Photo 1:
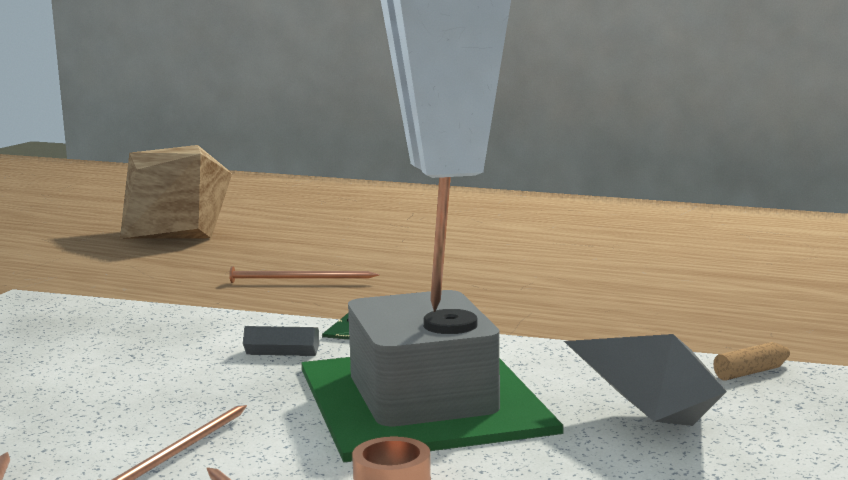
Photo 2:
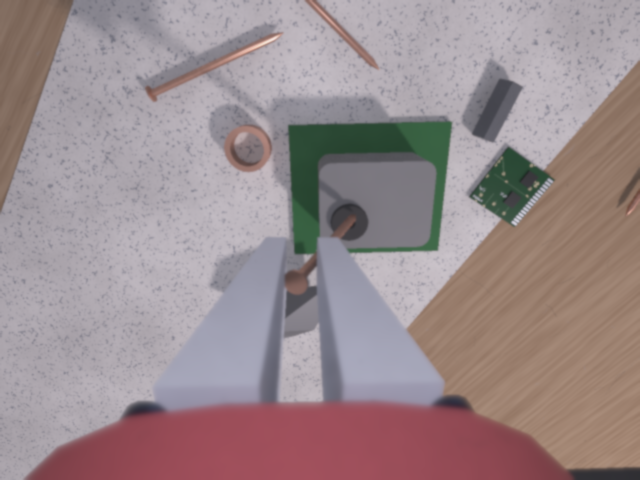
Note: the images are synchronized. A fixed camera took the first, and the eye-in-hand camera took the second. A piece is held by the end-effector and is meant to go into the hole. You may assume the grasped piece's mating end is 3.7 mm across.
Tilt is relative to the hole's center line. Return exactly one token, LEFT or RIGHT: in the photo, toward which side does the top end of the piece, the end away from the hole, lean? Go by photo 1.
RIGHT
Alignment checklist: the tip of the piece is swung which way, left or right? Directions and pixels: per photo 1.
left
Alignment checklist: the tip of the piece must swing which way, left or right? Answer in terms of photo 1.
right
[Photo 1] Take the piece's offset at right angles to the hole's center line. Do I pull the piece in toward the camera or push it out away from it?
Pull it in toward the camera, 1.1 mm.
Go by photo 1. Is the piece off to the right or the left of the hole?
It's off to the left.
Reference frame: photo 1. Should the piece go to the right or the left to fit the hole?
It should go to the right.
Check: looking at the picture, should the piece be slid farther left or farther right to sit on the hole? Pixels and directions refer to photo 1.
Farther right
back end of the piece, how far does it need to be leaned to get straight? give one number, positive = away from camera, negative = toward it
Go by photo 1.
+20°
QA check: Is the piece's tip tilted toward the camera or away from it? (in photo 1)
The tip is tilted 20° away from the camera.
